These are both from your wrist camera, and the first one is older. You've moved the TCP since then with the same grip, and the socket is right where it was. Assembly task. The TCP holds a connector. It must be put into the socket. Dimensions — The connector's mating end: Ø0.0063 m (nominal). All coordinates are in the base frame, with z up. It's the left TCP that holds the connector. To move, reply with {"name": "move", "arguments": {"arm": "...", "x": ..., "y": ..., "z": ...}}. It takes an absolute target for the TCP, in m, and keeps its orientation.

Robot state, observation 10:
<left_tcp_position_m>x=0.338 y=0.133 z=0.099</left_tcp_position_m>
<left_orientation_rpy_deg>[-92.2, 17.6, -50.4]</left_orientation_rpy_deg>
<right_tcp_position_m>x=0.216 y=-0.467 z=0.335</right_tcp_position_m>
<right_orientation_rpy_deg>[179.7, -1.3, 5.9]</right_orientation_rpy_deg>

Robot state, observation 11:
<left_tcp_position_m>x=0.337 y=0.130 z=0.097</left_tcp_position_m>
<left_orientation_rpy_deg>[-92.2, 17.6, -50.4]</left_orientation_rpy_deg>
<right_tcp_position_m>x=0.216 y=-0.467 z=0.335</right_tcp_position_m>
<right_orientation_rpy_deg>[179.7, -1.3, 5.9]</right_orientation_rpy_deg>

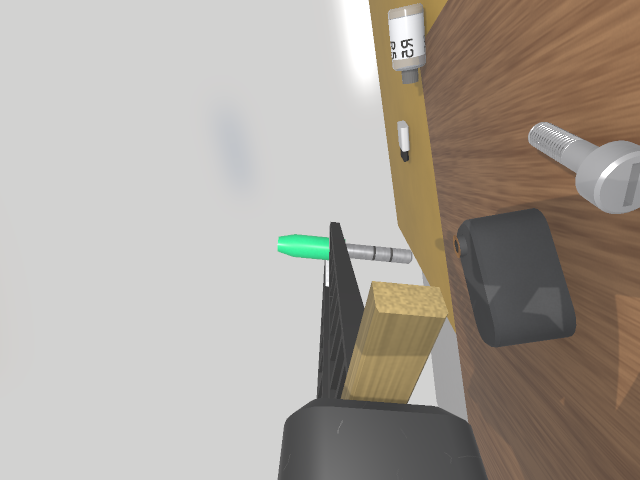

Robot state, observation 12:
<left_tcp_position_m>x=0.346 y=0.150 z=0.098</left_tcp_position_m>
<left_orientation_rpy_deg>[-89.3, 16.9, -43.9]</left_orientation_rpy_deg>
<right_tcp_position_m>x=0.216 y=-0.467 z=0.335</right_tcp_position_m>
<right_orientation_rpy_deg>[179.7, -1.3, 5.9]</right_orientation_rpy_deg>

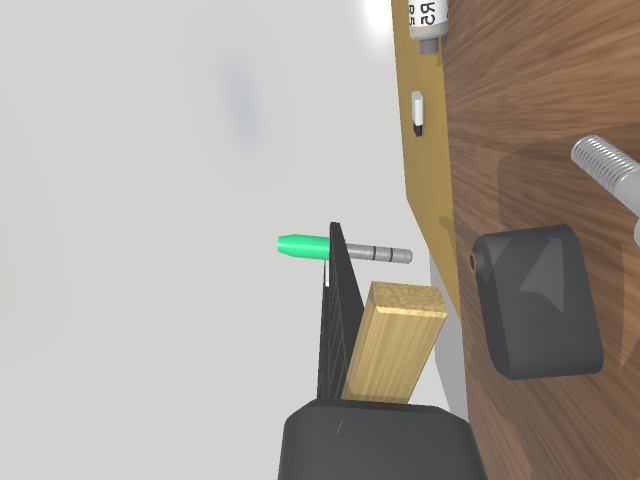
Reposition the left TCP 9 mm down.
{"name": "move", "arguments": {"arm": "left", "x": 0.346, "y": 0.150, "z": 0.089}}

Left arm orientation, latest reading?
[-89.3, 16.9, -43.9]

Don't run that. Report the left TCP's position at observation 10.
x=0.338 y=0.133 z=0.099
